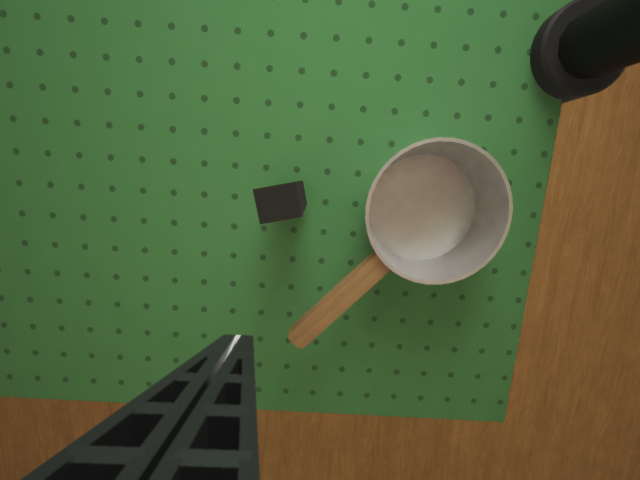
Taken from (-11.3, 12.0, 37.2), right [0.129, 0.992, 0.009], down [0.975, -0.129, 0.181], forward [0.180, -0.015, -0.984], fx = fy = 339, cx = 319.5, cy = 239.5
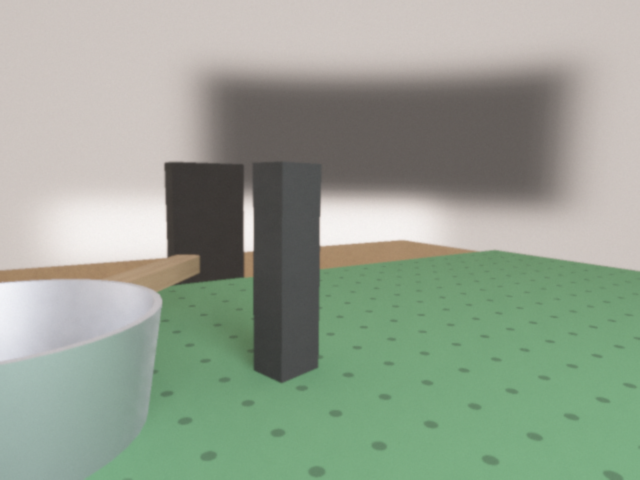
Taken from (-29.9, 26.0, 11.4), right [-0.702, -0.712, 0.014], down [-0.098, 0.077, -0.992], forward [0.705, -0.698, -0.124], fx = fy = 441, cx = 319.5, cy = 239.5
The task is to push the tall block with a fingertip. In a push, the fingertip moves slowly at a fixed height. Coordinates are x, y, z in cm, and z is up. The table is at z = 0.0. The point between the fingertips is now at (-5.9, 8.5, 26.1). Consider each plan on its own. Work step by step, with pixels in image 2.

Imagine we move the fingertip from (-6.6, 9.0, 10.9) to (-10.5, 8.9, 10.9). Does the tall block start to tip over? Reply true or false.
Center of mass: (286, 269)
Path: (252, 192) to (294, 193)
The push is 10.9 cm up, and the edge of the base is 1.3 cm past the center of mass.
Tipping takes table friction over about 0.1, and most tables have more.
Answer: true

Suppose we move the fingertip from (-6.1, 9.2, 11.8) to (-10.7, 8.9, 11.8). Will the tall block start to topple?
Center of mass: (286, 269)
Path: (246, 178) to (297, 178)
The push is 11.8 cm up, and the edge of the base is 1.3 cm past the center of mass.
Tipping takes table friction over about 0.1, and most tables have more.
Answer: Yes.
